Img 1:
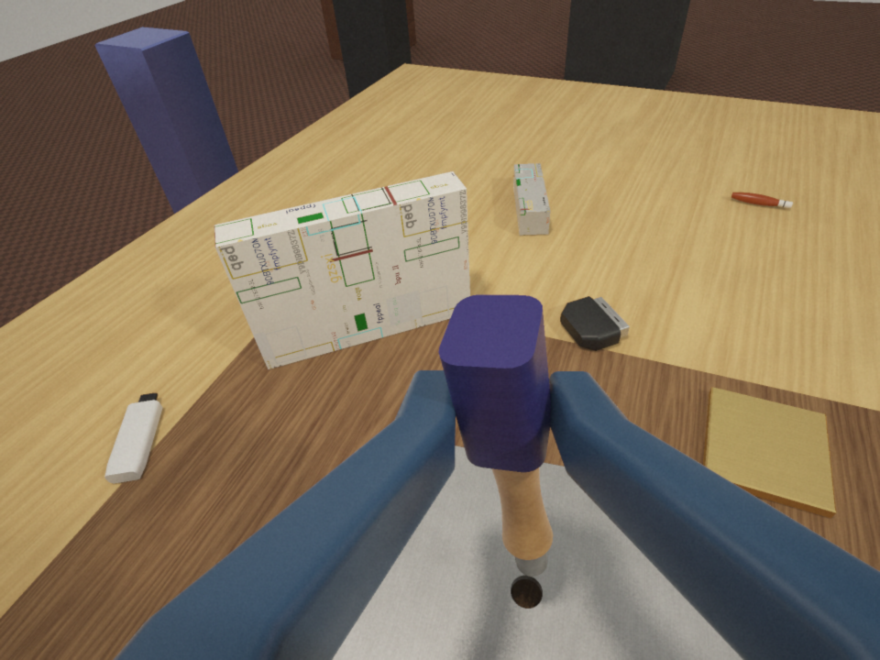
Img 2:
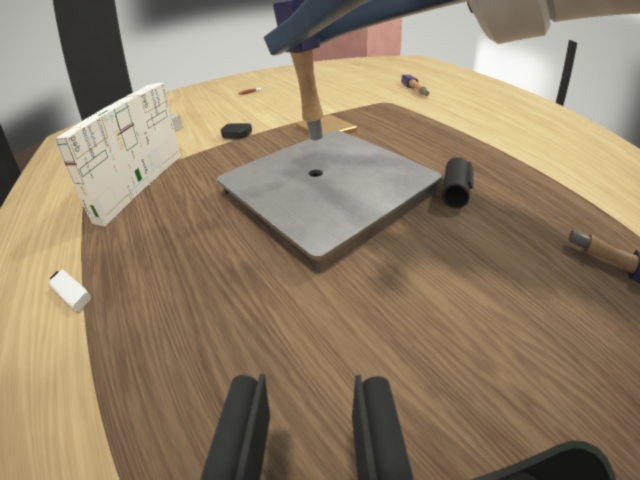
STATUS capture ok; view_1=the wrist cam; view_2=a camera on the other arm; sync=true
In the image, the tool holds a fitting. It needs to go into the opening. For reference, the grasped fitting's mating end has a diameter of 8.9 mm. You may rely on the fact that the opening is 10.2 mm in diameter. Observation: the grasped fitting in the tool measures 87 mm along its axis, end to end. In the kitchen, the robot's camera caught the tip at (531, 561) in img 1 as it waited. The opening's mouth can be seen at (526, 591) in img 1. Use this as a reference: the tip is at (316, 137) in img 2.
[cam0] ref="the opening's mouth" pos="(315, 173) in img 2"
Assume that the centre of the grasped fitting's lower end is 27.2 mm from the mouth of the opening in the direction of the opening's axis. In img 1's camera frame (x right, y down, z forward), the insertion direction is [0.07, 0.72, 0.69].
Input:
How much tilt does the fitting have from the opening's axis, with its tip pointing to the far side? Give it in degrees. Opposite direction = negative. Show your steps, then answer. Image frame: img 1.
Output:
Tip at (531, 561)
50 mm back along its center line: (513, 454)
If it were straight, that would be at (544, 463)
The difference has a component of 4.7 px to the far side
At about 3.97 px/mm, that's 4.7 / 3.97 = 1.2 mm
Its back end leans asin(1.2 / 50) = 1° that way, so its tip points to the near side
Answer: -1
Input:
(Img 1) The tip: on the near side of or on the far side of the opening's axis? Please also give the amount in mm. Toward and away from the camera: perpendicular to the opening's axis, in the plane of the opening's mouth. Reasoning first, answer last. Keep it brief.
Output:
Img 1: tip at (531, 561), opening at (526, 591)
Img 2: tip at (316, 137), opening at (315, 173)
Let g be the gap along the axis, d the offset away from img 1's camera, and s the offset to the right in img 1
s ≈ 0.4 mm
In img 1 it looks 7.9 mm out along the axis: 0.35 g + 0.94 d = 7.9
In img 2 it looks 23.1 mm out along the axis: 0.87 g + 0.37 d + 0.32 s = 23.1
Solving: g = 27.1 mm, d = -1.7 mm
Answer: Near side, 1.7 mm
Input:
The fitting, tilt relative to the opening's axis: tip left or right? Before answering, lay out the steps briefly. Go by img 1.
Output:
Tip at (531, 561)
50 mm back along its center line: (513, 454)
If it were straight, that would be at (544, 463)
The difference has a component of 31.9 px left
At about 4.7 px/mm, that's 31.9 / 4.7 = 6.8 mm
Its back end leans asin(6.8 / 50) = 8° that way, so its tip points right
Answer: Right
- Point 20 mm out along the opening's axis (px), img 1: (529, 565)
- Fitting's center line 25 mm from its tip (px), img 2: (310, 101)
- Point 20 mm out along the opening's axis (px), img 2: (314, 146)
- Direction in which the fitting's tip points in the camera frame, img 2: [0.14, 0.69, 0.71]
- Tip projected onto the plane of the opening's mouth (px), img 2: (317, 173)
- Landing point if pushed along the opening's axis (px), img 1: (527, 597)
